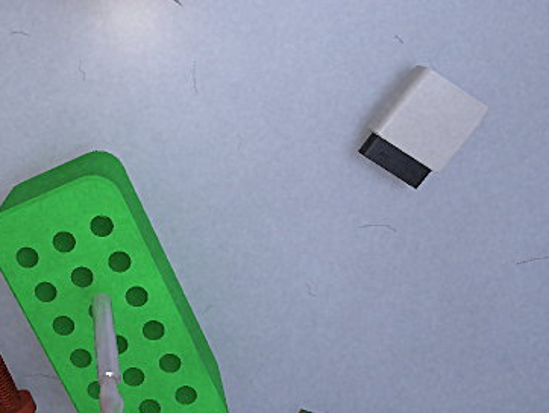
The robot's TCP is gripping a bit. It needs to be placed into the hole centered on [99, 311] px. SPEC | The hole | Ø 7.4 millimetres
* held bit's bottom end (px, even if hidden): [101, 299]
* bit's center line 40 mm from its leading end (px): [112, 411]
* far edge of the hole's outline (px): [98, 321]
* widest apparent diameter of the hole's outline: 22 px
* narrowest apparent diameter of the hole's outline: 20 px
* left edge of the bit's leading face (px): [93, 299]
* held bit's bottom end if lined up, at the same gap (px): [97, 327]
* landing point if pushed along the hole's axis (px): [103, 284]
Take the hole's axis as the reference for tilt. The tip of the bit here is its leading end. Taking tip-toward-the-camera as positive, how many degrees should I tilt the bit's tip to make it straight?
-13 degrees
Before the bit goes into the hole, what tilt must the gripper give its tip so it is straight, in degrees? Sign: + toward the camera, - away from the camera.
-13°
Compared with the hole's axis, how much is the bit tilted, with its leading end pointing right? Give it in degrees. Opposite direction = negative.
-9
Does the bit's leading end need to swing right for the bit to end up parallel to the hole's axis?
yes
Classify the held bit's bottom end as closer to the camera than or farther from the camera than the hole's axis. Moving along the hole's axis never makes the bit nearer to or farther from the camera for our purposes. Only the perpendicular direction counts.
closer
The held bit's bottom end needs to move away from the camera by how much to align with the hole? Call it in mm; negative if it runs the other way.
+9.8
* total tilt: 16°
